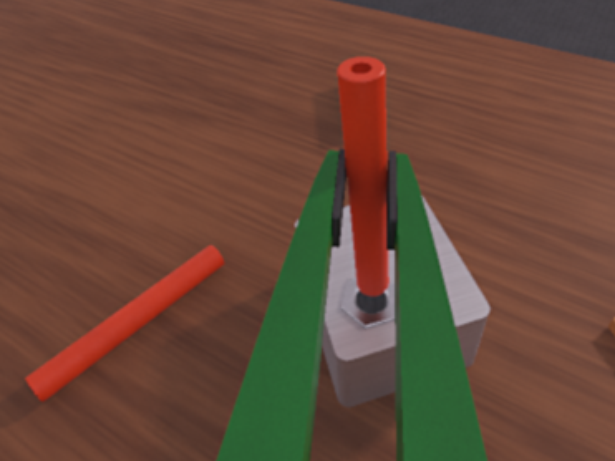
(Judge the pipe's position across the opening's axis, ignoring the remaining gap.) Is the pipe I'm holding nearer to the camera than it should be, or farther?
It's nearer than it should be.

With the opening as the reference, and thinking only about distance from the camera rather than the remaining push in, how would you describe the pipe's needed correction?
Further from the camera

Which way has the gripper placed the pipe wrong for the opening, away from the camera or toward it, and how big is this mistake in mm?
Toward the camera, 1 mm.

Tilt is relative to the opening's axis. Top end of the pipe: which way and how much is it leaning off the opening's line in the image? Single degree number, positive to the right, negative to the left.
-3°

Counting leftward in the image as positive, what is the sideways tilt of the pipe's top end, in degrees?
3°

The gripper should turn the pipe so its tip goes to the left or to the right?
So the tip goes to the left.
